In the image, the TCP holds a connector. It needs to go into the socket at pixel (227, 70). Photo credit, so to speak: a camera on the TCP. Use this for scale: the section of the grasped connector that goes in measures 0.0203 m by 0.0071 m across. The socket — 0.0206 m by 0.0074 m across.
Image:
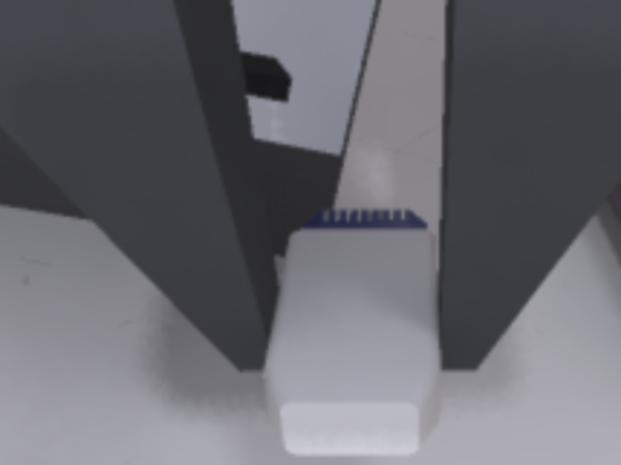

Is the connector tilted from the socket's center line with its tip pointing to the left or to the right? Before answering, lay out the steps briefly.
Tip at [365, 226]
30 mm back along its center line: [357, 336]
If it were straight, that would be at [350, 334]
The difference has a component of 6.4 px to the right
At about 7.12 px/mm, that's 6.4 / 7.12 = 0.9 mm
Its rear end leans asin(0.9 / 30) = 2° that way, so its tip points to the left
So: Left
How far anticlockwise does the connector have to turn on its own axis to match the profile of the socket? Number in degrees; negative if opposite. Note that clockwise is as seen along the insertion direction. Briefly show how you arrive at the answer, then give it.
Across its tip, its midline runs from [304, 227] to [427, 226]
Matched to the socket, that would run from [305, 215] to [426, 238]
So it's rolled about 13° anticlockwise
So: -13
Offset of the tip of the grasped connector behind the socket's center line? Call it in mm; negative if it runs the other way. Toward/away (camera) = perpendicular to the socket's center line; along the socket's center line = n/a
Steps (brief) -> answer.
Tip at [365, 226], socket at [227, 70]
Gap along the axis ≈ 3.9 mm
Pushed straight in, it lands at [367, 215]
Its miss has a component of 101.3 px away from the viewer
Scale that way ≈ 5.51 px/mm
Offset = 101.3 / 5.51 = 18.4 mm
So: 18.4
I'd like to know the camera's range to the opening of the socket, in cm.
15.7 cm
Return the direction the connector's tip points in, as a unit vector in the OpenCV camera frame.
[0.00, -0.68, 0.73]
